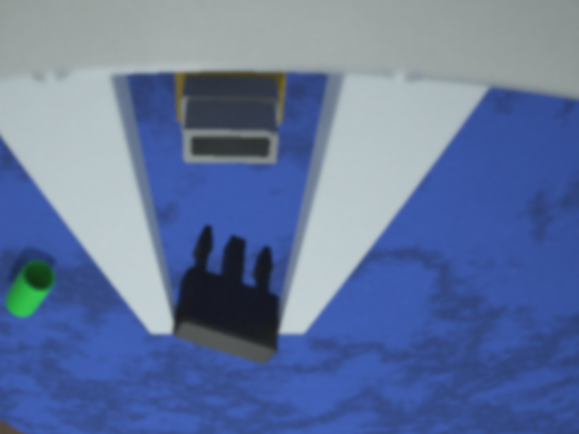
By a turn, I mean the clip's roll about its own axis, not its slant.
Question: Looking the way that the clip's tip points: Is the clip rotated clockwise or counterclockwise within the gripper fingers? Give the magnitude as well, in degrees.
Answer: 23° clockwise

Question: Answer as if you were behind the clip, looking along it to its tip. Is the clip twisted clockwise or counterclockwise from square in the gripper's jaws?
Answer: Clockwise

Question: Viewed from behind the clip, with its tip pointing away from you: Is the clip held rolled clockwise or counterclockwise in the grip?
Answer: Clockwise
